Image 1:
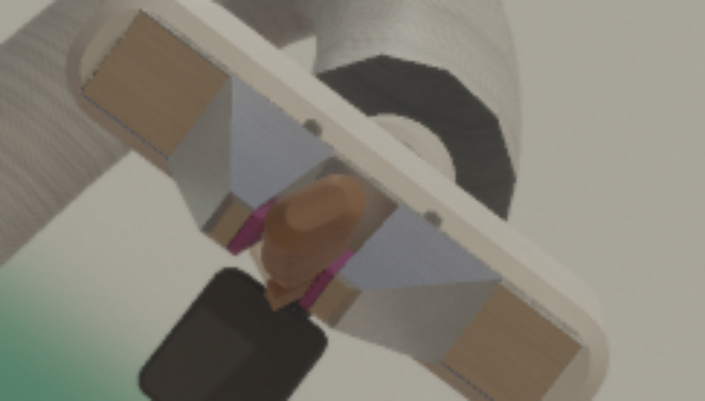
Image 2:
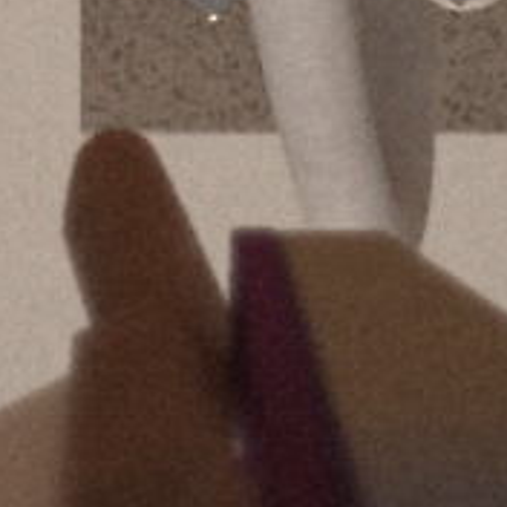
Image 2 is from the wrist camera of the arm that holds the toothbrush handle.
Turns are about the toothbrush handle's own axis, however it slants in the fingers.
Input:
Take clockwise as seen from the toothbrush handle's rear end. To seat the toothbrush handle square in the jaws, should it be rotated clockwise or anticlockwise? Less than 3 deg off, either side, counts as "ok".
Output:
Clockwise
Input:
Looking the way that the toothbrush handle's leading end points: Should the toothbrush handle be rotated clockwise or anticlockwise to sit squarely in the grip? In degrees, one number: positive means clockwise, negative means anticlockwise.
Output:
26
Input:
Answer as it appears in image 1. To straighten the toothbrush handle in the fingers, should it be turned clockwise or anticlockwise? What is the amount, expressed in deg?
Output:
26 deg anticlockwise
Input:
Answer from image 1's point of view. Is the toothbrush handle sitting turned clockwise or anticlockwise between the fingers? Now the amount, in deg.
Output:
26 deg clockwise
